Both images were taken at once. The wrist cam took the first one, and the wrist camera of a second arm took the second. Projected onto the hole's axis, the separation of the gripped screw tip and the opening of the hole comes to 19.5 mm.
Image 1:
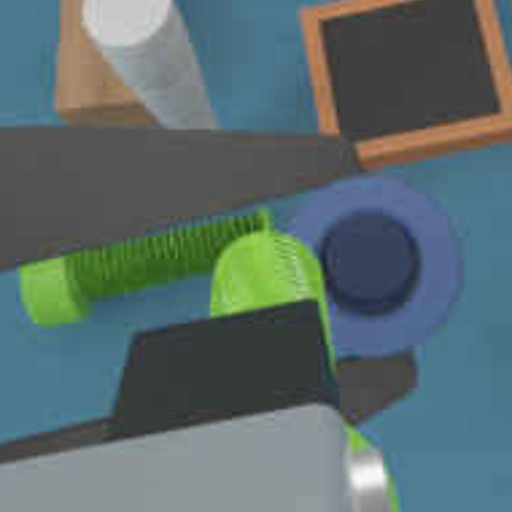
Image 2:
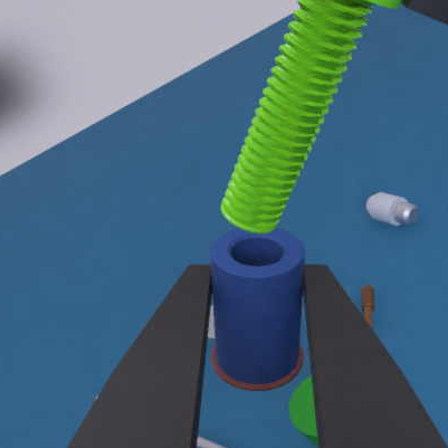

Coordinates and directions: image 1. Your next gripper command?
Swing the gripped screw's tail end 4° left and 19° up in the image, pivoting on its tip. Move the gripped screw 14.7 mm right and 1.4 mm up in the image. Then push it straight in.
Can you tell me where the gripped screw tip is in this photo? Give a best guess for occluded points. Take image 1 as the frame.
(267, 281)
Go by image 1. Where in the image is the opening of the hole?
(370, 265)
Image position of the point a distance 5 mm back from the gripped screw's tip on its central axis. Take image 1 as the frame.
(267, 295)
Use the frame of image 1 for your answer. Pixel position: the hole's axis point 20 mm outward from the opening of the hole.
(371, 272)
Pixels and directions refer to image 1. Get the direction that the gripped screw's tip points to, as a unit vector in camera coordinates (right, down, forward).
[0.01, -0.25, 0.97]
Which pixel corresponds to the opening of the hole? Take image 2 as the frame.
(257, 249)
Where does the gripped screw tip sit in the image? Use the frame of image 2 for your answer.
(248, 216)
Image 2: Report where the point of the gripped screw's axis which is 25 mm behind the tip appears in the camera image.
(283, 131)
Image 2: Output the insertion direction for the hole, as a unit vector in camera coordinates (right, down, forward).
[0.00, 0.84, 0.54]
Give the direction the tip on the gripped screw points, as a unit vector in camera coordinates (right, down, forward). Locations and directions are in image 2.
[-0.34, 0.79, 0.51]
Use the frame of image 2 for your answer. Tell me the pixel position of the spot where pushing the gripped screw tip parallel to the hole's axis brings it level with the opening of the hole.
(248, 277)
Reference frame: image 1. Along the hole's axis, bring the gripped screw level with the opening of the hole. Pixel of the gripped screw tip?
(276, 274)
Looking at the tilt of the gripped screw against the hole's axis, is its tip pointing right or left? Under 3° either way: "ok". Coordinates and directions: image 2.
left
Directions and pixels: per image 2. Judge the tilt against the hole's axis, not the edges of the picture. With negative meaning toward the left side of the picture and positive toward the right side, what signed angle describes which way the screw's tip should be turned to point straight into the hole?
+20°
